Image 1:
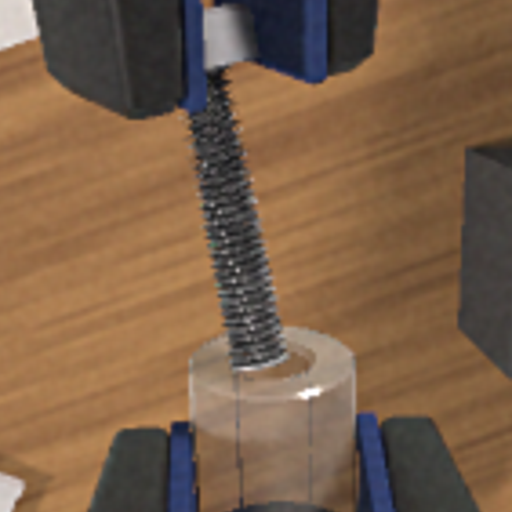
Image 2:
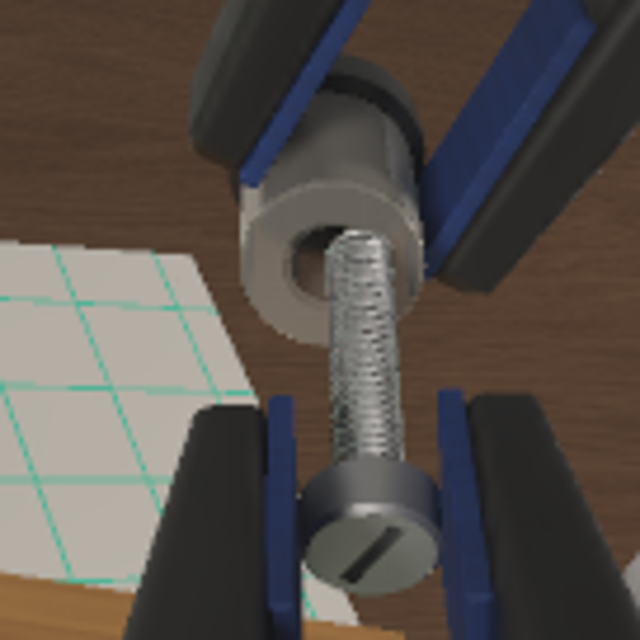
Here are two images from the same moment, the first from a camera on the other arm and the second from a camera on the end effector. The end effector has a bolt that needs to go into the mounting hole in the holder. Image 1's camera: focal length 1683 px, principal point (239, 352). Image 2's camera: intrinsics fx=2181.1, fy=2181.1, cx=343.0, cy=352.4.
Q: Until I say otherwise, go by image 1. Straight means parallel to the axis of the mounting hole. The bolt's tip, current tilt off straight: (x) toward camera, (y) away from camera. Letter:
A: x
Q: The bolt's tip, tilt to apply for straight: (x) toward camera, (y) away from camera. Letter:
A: y
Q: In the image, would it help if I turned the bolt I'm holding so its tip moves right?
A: No
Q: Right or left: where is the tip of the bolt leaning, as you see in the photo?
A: right
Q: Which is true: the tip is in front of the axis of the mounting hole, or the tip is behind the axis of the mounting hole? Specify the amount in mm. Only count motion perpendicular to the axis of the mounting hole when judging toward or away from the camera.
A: in front, 3.0 mm
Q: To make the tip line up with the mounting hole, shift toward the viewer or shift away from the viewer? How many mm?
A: away, 3.0 mm
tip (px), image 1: (260, 364)
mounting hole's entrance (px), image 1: (271, 359)
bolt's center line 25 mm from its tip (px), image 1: (209, 111)
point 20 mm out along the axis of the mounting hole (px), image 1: (264, 169)
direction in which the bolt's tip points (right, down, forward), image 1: [0.20, 0.97, 0.16]
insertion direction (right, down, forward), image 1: [0.04, 0.90, 0.43]
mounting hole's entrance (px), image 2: (332, 267)
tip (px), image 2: (360, 252)
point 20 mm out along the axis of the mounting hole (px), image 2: (337, 375)
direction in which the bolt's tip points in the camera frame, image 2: [-0.02, -0.72, 0.69]
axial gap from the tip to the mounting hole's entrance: 1.0 mm
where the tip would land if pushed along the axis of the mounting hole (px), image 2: (359, 247)
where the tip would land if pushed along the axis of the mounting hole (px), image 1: (260, 373)
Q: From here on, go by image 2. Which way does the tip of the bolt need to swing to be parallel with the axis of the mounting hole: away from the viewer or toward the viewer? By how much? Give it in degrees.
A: away, 18°
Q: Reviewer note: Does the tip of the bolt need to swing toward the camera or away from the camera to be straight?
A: The tip needs to swing 18° away from the camera.
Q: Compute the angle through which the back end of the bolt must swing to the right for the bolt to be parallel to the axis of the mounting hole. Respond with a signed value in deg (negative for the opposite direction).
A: 1
